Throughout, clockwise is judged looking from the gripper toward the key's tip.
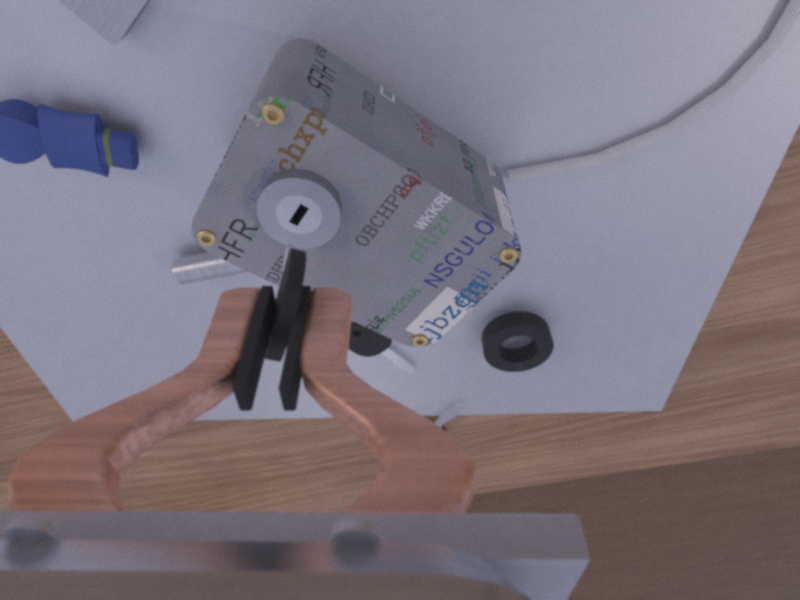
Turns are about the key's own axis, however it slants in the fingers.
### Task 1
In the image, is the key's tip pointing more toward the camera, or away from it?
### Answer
away
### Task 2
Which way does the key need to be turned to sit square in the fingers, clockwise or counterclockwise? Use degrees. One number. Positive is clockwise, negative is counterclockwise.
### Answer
-19
